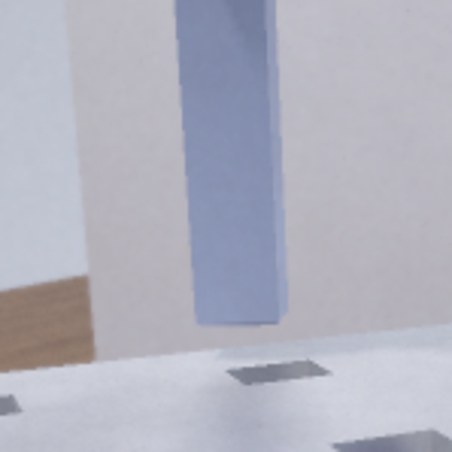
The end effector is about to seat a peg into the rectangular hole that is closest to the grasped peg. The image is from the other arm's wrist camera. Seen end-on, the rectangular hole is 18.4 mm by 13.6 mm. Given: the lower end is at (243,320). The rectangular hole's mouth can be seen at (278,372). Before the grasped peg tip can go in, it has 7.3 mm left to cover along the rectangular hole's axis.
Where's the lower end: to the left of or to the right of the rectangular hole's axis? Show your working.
Lower end at (243,320), rectangular hole at (278,372)
Gap along the axis ≈ 7.3 mm
Pushed straight in, it lands at (244,354)
Its miss has a component of 32.9 px to the left
Scale that way ≈ 4.92 px/mm
Offset = 32.9 / 4.92 = 6.7 mm
=> Left
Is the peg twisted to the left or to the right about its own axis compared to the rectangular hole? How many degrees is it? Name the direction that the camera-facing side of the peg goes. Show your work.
Across its lower end, its midline runs from (206,321) to (279,320)
Matched to the rectangular hole, that would run from (207,324) to (278,317)
So it's rolled about 29° to the left
=> Left, 29 degrees
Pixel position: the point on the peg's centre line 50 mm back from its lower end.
(229,67)
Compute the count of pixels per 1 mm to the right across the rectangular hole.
5.1
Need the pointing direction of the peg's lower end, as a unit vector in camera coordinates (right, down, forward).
[0.03, 0.96, 0.28]
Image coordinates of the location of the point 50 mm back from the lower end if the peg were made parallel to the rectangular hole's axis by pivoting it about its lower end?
(231,67)
